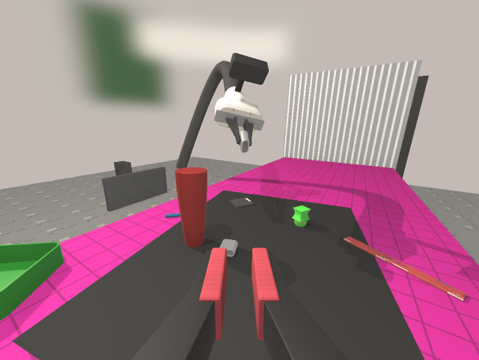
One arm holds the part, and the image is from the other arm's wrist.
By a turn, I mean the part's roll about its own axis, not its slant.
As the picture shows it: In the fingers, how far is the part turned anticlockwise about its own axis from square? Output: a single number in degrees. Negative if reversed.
12

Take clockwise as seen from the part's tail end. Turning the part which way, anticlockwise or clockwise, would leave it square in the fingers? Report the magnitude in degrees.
anticlockwise, 12°
